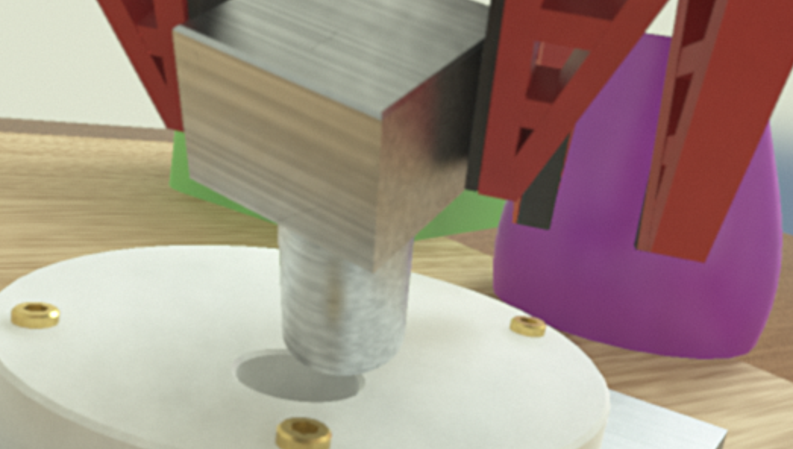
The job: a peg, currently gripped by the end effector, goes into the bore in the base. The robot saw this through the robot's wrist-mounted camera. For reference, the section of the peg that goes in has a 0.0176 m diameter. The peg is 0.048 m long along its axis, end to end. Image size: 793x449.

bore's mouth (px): (299, 373)
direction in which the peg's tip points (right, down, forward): [-0.05, 0.76, 0.65]
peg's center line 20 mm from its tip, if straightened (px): (364, 191)
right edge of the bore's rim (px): (360, 382)
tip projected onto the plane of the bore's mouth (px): (335, 384)

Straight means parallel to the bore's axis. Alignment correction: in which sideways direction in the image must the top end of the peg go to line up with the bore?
Right

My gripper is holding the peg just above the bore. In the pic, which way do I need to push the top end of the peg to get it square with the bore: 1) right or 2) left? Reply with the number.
1

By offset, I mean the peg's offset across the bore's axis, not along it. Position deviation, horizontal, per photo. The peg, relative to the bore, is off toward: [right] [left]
Right
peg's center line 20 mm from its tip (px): (346, 220)
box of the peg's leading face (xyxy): [282, 285, 404, 375]
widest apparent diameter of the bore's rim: 125 px
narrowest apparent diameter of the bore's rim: 48 px
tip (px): (343, 328)
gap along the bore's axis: 9 mm

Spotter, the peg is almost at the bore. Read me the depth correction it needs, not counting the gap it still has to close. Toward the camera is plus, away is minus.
-2 mm
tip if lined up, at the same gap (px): (307, 317)

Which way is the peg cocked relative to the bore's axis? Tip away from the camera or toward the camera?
away

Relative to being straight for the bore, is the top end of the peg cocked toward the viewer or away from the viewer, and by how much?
Toward the viewer, 28°
